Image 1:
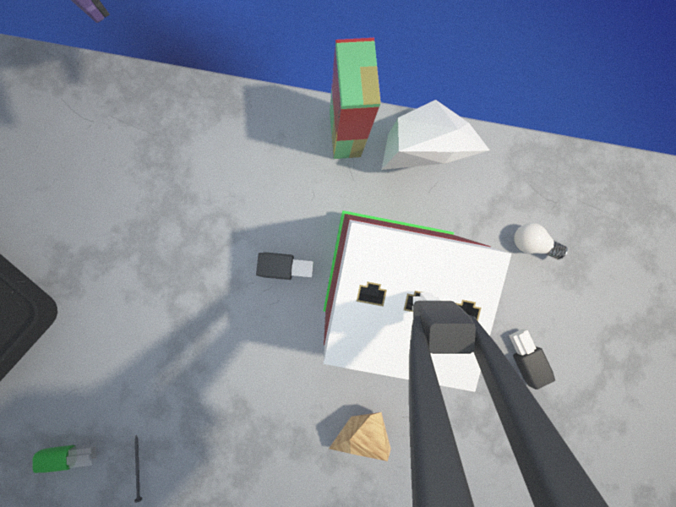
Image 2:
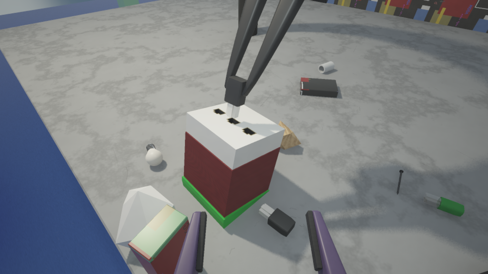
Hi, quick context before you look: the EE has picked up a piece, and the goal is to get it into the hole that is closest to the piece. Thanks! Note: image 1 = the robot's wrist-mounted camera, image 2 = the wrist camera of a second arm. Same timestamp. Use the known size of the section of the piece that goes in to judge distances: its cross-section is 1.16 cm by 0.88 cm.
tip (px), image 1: (425, 303)
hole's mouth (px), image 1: (418, 304)
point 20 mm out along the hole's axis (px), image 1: (429, 317)
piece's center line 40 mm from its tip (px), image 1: (452, 339)
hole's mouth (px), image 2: (233, 121)
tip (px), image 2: (231, 115)
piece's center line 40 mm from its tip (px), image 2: (238, 78)
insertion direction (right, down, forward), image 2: [-0.16, 0.84, 0.53]
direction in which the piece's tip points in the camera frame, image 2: [-0.18, 0.85, 0.49]
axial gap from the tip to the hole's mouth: 6 mm
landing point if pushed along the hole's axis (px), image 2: (231, 121)
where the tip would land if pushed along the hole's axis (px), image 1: (421, 299)
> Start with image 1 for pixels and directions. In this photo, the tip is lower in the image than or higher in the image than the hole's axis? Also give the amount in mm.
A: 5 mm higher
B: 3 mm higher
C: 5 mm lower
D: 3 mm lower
B
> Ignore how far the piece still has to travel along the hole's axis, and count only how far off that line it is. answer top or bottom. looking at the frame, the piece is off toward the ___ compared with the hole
top
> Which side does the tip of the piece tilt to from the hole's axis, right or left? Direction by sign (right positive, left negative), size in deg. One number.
0
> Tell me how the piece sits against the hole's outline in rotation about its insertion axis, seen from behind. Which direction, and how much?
Counterclockwise, 11 degrees
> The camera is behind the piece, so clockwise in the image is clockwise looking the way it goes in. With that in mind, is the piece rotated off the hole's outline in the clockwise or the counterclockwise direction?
It's rotated off in the counterclockwise direction.
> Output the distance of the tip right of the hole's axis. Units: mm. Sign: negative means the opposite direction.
1
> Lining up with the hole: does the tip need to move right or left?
left
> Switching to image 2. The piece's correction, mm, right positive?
3 mm
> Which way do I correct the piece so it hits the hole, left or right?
right
